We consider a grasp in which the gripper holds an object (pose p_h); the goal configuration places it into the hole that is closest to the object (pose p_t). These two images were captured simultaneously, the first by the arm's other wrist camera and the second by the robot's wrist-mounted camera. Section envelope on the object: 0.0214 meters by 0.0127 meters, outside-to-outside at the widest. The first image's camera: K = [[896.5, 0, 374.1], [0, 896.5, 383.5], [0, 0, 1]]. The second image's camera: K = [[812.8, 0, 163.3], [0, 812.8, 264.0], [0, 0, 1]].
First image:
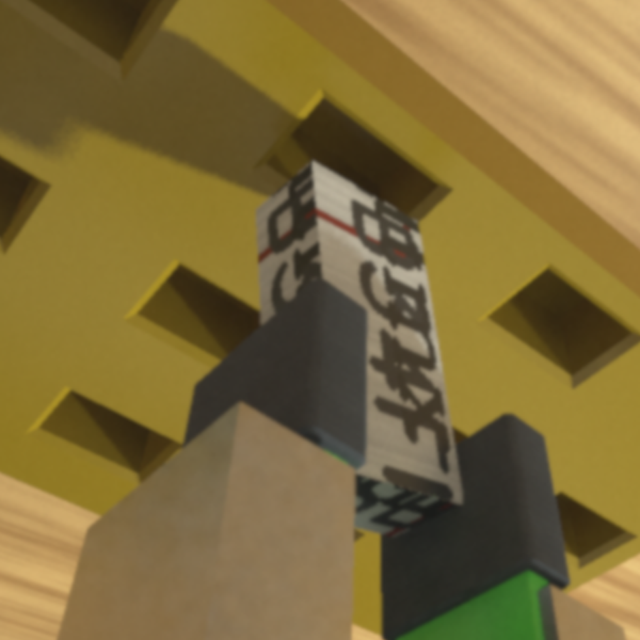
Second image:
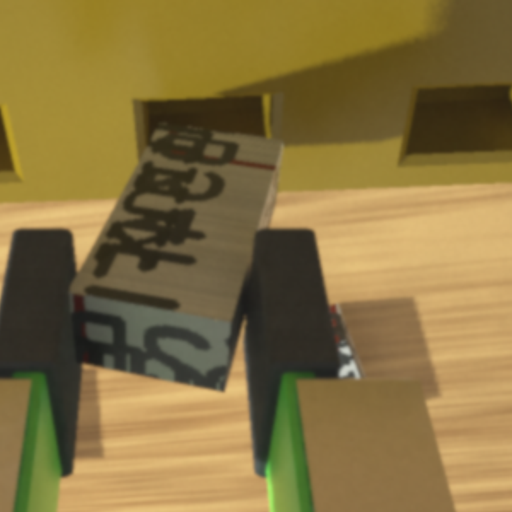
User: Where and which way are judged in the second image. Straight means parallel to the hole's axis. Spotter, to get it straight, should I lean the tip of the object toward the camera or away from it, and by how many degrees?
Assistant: Toward the camera, 8.5°
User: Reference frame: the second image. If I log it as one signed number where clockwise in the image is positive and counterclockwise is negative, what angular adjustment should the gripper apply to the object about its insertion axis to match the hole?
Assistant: -3.0°
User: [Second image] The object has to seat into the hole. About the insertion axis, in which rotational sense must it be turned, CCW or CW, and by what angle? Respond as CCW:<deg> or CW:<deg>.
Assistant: CCW:3.0
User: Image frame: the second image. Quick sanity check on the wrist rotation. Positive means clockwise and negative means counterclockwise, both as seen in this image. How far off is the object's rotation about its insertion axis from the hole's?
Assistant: 3.0°
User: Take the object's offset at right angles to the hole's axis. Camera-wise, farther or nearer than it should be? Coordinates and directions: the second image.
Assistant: Nearer
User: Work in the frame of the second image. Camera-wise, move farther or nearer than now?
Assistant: Farther
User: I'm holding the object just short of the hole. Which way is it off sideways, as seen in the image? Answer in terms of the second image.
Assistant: Right.
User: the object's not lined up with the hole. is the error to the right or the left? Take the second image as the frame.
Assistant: to the right
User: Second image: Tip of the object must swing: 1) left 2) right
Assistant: 1
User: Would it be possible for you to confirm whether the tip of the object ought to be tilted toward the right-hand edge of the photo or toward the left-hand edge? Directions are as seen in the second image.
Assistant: It ought to be tilted toward the left-hand edge.
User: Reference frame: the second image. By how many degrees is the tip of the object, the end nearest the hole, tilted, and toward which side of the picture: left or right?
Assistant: 13.8° to the right
